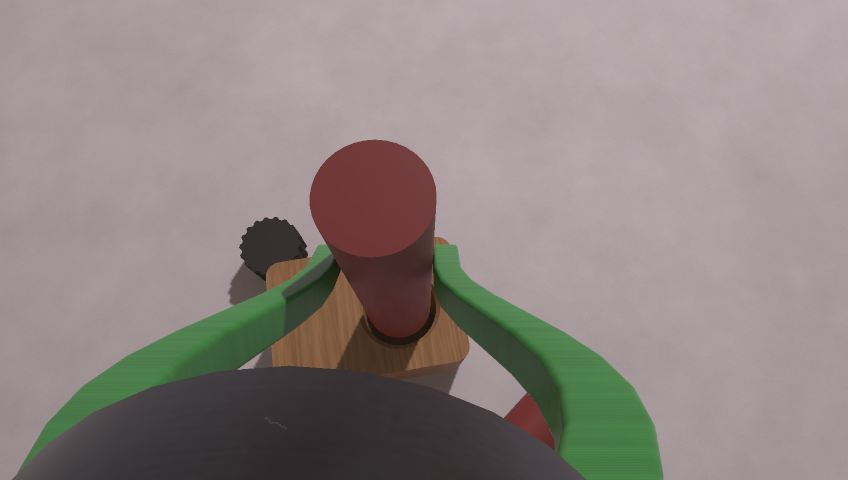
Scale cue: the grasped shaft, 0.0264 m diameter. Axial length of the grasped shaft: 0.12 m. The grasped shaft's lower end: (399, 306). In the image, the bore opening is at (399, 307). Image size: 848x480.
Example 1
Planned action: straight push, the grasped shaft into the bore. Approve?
Yes. It's lined up and straight, so slide it straight in.
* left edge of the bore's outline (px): (362, 307)
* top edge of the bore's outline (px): (399, 271)
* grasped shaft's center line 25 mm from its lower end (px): (396, 293)
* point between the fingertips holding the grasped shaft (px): (388, 253)
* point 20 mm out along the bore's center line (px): (397, 297)
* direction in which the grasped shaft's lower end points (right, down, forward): [0.00, 0.31, 0.95]

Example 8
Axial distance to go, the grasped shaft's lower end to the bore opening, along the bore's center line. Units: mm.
Can't tell exactly when looking along the axis: roughly 0 to 17 mm. A side view would settle it.
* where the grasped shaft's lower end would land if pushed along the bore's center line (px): (399, 307)
